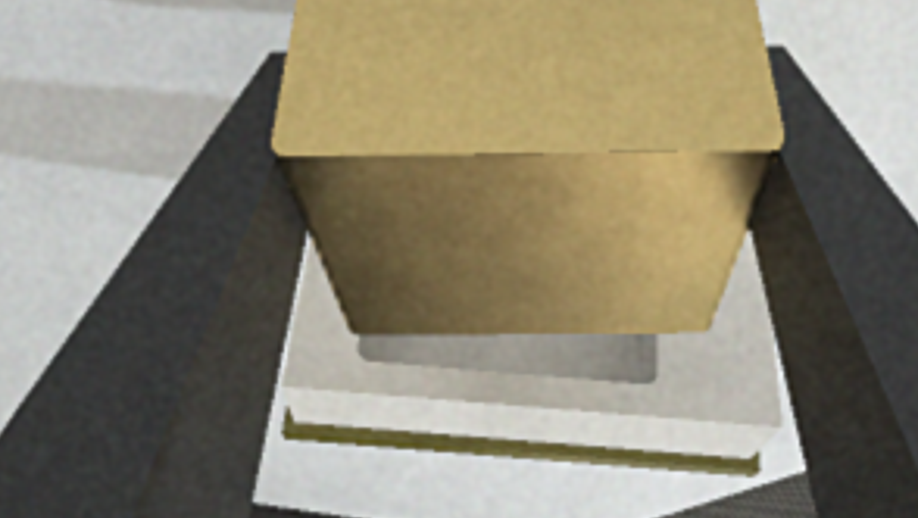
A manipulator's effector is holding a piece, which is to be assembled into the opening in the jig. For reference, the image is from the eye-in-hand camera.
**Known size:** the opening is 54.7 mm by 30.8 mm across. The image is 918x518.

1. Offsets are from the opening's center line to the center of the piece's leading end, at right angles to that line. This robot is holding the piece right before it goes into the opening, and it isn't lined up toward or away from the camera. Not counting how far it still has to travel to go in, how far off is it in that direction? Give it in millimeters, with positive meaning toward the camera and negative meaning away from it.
+6.5 mm

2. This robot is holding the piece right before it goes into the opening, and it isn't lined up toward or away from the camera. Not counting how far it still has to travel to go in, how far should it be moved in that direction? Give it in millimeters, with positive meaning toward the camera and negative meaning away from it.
-6.5 mm

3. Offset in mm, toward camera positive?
6.5 mm

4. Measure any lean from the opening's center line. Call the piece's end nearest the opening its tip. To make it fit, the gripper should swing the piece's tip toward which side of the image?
Left

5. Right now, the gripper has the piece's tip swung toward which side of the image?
Right

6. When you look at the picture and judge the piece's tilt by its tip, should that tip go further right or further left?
The tip should go further left.

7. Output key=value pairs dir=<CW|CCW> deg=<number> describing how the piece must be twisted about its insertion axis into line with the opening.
dir=CW deg=3
